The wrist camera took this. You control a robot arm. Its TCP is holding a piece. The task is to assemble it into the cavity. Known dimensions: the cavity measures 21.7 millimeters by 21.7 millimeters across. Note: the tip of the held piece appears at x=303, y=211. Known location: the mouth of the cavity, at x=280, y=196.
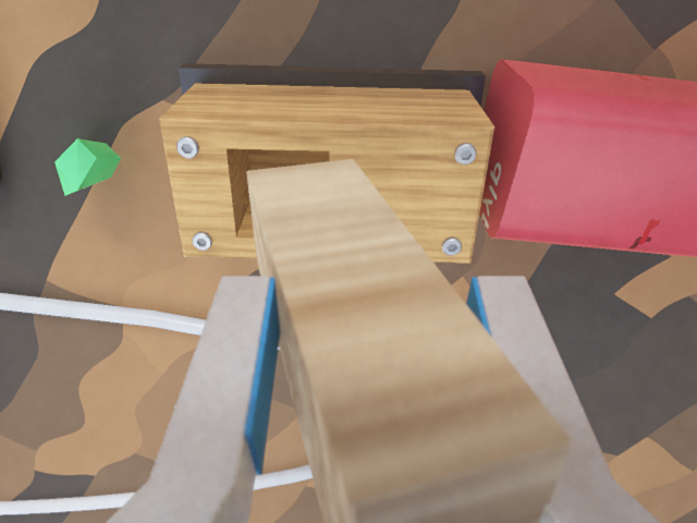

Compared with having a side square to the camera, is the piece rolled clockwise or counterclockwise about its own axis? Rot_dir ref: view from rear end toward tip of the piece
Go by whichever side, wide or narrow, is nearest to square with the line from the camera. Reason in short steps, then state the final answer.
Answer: Across its tip, its midline runs from x=254, y=218 to x=350, y=205
Square to the camera, that would run from x=258, y=232 to x=347, y=191
So it's rolled about 19° clockwise
Answer: clockwise

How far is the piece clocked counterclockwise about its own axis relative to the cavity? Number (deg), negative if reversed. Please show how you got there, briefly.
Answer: Across its tip, its midline runs from x=254, y=218 to x=350, y=205
Matched to the cavity, that would run from x=254, y=217 to x=350, y=206
So it's rolled about 1° counterclockwise
Answer: 1

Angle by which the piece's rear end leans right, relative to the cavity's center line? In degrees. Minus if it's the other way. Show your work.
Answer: Tip at x=303, y=211
50 mm back along its center line: x=396, y=412
If it were straight, that would be at x=264, y=427
The difference has a component of 125.2 px right
At about 9.01 px/mm, that's 125.2 / 9.01 = 13.9 mm
Its rear end leans asin(13.9 / 50) = 16° that way, so its tip points left
Answer: 16

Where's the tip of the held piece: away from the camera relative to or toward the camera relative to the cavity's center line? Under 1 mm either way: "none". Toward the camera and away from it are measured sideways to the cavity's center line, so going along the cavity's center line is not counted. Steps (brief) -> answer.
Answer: Tip at x=303, y=211, cavity at x=280, y=196
Gap along the axis ≈ 16.7 mm
Pushed straight in, it lands at x=309, y=176
Its miss has a component of 27.0 px toward the camera
Scale that way ≈ 4.15 px/mm
Offset = 27.0 / 4.15 = 6.5 mm
Answer: toward

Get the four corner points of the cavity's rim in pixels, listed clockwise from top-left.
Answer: x=226, y=148, x=329, y=151, x=329, y=239, x=236, y=237

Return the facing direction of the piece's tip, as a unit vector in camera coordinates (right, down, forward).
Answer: [-0.28, -0.52, 0.81]

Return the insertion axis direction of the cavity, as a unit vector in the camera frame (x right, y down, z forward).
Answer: [0.00, -0.54, 0.84]
